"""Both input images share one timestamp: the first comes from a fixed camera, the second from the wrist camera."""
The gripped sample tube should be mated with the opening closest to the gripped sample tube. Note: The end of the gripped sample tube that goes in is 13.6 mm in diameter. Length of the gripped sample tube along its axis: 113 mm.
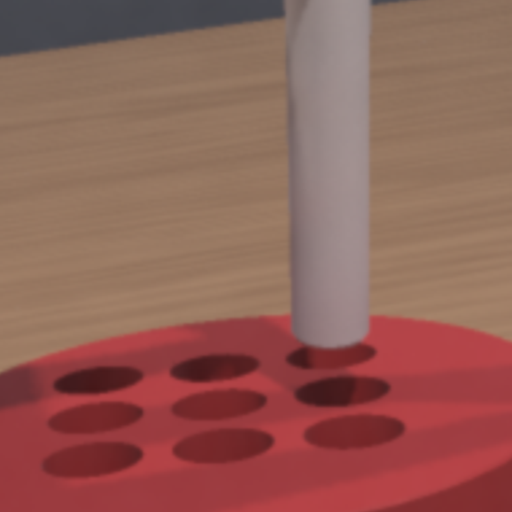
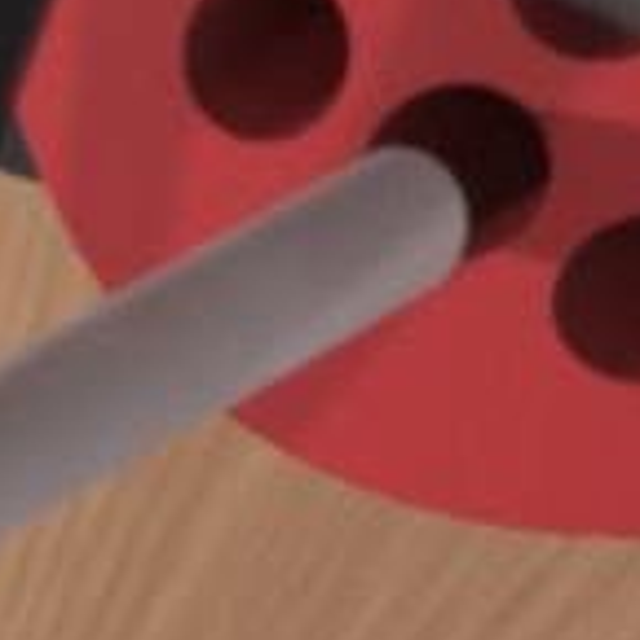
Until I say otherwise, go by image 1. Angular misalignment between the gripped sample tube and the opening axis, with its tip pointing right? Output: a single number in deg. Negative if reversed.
-4
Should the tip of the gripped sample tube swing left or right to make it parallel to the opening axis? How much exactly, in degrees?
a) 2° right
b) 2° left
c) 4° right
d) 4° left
c
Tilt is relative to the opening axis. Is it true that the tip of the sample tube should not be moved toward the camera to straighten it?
No
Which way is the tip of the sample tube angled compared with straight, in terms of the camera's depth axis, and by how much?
Away from the camera, 13°
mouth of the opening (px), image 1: (341, 391)
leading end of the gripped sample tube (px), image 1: (330, 332)
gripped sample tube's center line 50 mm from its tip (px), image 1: (327, 64)
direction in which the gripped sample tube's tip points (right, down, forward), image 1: [0.03, 0.86, 0.51]
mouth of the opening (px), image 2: (452, 175)
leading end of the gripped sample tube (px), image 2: (403, 219)
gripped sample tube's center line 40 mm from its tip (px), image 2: (82, 402)
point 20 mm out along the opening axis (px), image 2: (350, 279)
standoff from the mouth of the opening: 11.0 mm
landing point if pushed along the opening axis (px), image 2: (458, 163)
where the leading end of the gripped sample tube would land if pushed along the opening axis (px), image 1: (335, 392)
